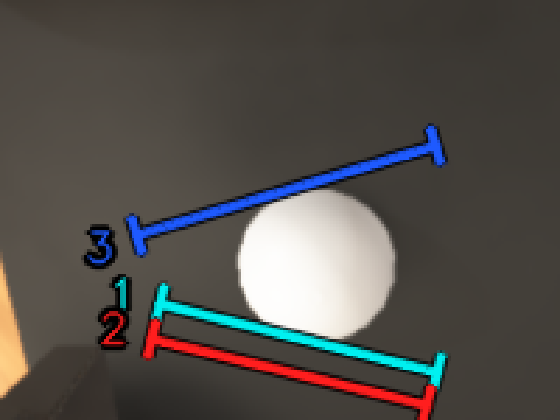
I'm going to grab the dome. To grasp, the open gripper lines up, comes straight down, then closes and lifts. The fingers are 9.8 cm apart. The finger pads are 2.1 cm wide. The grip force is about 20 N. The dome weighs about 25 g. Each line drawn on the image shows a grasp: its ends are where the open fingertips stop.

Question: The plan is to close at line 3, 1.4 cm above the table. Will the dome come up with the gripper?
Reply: No
